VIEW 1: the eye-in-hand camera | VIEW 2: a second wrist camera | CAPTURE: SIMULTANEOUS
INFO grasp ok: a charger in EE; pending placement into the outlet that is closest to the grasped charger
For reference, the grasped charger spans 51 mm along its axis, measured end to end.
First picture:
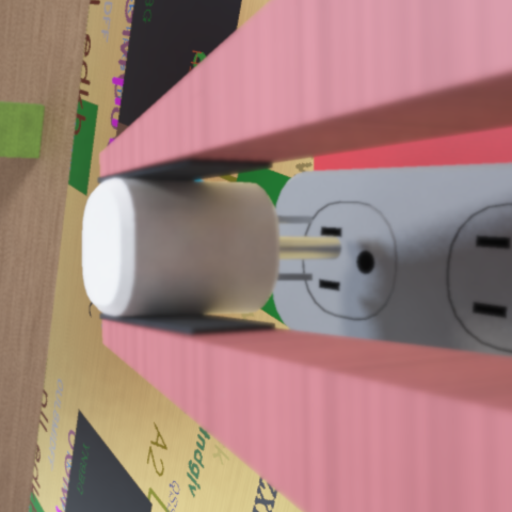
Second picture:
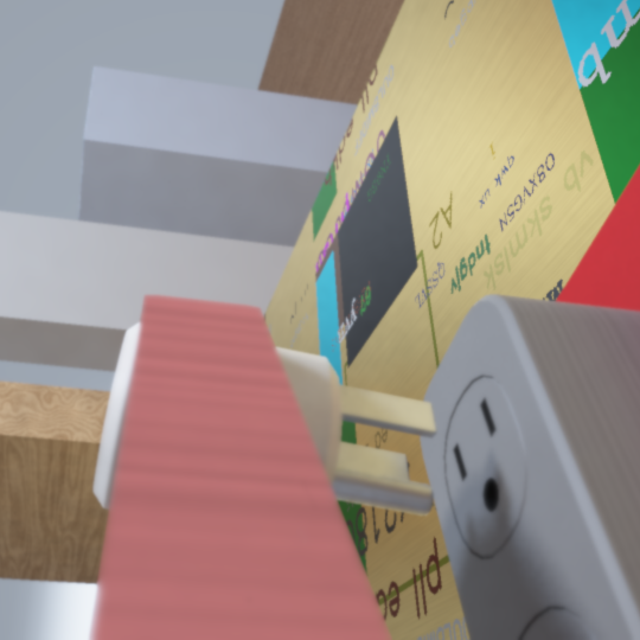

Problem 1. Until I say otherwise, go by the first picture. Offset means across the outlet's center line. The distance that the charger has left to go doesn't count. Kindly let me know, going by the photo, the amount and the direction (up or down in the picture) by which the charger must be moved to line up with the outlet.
Down, 3 mm
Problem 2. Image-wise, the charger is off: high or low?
High
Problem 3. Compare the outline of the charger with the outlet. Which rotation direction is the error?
Counterclockwise
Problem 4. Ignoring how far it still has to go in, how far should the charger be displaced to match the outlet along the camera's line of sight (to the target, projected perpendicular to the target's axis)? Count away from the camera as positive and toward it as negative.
+5 mm
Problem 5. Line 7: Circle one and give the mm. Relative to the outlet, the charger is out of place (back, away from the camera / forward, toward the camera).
Forward, toward the camera, 5 mm
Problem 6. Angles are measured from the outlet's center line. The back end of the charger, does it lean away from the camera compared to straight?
Yes
